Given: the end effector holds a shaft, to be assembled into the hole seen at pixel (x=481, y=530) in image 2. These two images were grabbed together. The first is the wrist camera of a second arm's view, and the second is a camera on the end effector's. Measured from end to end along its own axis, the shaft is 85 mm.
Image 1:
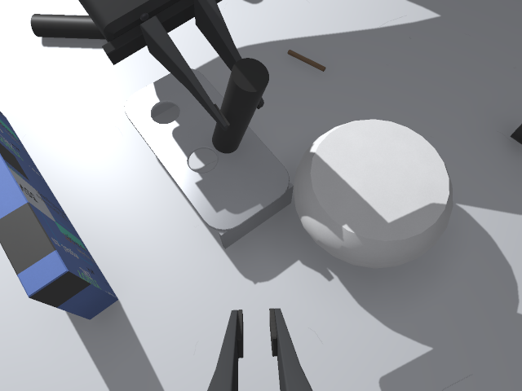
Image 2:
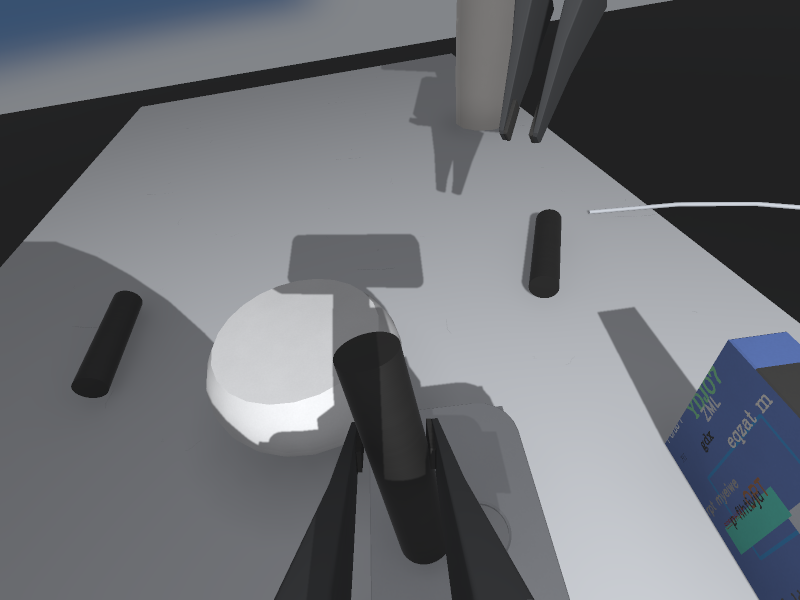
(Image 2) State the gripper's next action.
Swing the shaft's upper end 7.2 degrees right and 15.1 degrees towards the camera, pivoting on its tip. Shift the shaft 21 mm right and 3 mm away from the camera. Then slide it straight in.
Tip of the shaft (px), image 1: (225, 140)
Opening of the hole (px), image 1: (202, 159)
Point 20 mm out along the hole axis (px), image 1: (198, 143)
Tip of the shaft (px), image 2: (425, 537)
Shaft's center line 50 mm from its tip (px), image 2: (394, 439)
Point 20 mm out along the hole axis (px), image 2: (482, 509)
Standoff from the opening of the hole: 3 mm
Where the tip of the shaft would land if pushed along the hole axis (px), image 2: (426, 540)
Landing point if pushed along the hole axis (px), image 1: (226, 142)
